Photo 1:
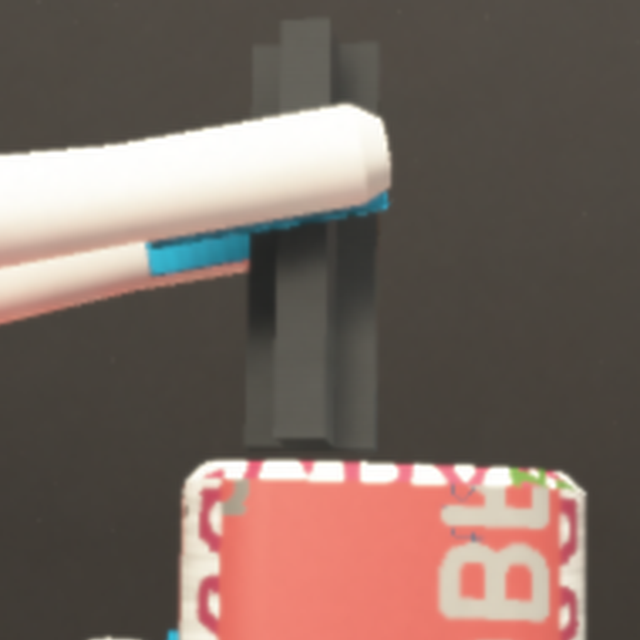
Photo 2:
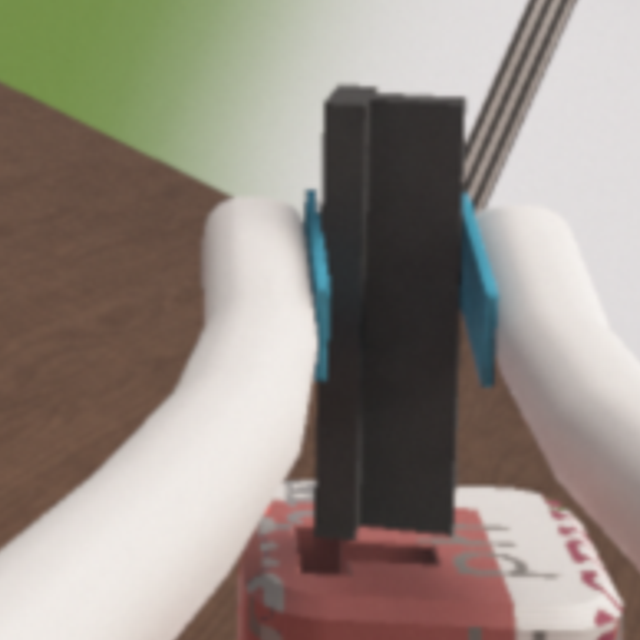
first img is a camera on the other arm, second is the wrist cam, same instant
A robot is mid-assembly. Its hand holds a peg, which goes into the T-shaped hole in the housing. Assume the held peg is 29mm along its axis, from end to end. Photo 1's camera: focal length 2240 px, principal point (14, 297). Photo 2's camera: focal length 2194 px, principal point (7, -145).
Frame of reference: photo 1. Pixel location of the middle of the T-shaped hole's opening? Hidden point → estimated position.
(323, 483)
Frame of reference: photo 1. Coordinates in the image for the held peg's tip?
(306, 444)
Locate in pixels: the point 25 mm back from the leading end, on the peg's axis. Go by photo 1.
(311, 97)
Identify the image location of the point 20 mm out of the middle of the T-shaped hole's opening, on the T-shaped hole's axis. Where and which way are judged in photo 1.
(327, 205)
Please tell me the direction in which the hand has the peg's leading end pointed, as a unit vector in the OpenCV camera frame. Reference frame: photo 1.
[-0.04, 0.99, -0.16]
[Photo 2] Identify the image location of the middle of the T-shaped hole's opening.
(366, 550)
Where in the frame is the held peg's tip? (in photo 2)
(386, 521)
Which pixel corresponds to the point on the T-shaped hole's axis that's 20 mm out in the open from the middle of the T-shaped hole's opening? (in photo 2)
(373, 266)
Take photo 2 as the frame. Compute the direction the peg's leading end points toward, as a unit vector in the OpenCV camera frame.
[-0.02, 1.00, 0.04]
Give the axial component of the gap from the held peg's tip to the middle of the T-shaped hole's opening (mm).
3 mm
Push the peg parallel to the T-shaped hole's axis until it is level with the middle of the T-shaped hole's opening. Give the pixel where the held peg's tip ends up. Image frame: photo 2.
(386, 558)
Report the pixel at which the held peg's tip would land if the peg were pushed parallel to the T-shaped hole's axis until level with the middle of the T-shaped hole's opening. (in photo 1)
(305, 481)
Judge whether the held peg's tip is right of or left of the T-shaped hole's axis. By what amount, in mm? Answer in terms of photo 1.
Left, 1 mm
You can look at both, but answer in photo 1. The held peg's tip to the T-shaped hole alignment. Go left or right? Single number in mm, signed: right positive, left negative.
1
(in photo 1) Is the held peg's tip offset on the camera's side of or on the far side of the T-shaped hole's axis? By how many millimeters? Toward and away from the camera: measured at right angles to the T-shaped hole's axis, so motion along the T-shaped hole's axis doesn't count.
Camera's side, 1 mm
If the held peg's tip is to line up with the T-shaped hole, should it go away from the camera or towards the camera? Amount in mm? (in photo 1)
Away, 1 mm
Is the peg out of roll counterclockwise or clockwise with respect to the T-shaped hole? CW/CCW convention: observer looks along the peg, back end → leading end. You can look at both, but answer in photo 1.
Clockwise
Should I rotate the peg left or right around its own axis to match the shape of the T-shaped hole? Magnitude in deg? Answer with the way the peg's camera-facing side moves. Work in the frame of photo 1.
Right, 10°
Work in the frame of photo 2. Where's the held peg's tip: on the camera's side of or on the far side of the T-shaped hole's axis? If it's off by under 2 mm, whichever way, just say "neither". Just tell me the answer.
neither
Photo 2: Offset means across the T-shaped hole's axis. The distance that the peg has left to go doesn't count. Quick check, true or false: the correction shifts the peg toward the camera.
False
